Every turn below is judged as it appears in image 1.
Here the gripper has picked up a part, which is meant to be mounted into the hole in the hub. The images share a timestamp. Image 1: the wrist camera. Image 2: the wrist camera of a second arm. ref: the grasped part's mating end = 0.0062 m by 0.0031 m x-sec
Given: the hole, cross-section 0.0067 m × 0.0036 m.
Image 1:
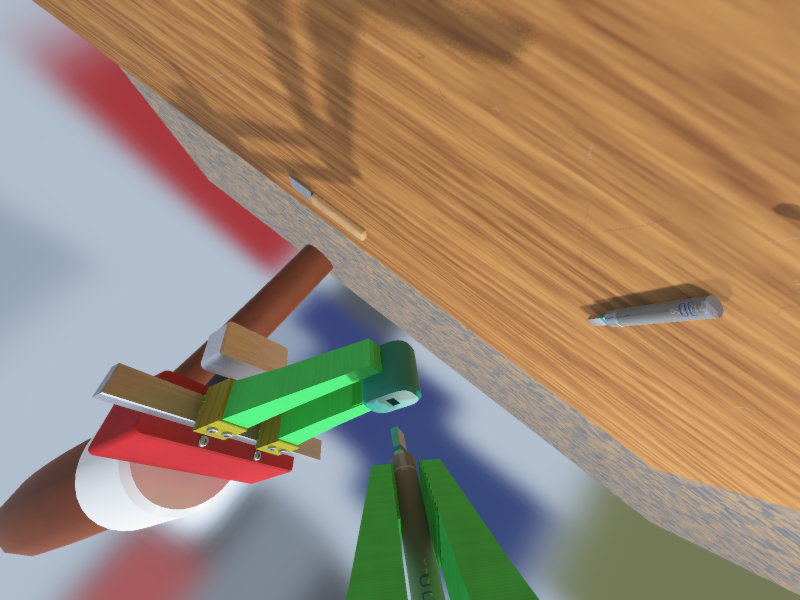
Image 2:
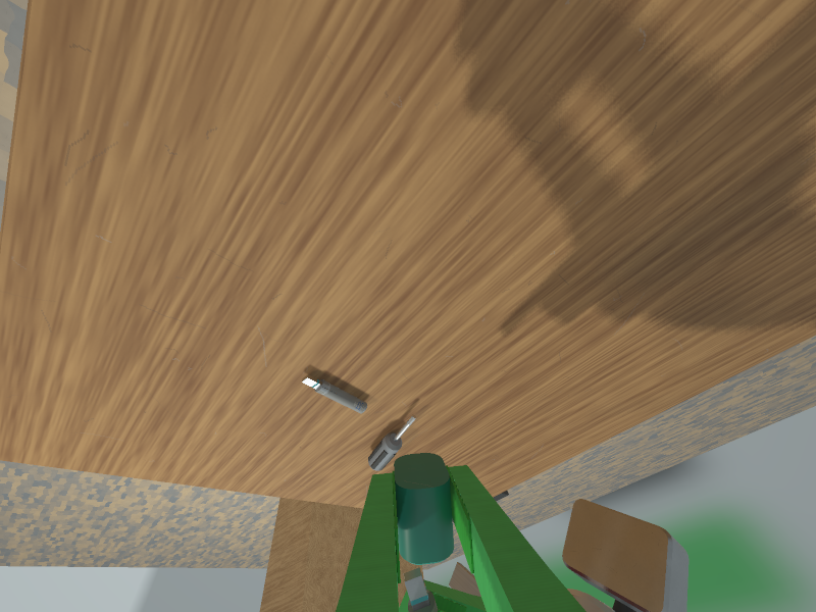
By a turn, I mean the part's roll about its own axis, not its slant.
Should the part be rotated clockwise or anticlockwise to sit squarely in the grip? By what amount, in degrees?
28° clockwise
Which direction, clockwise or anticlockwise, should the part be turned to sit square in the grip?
Clockwise
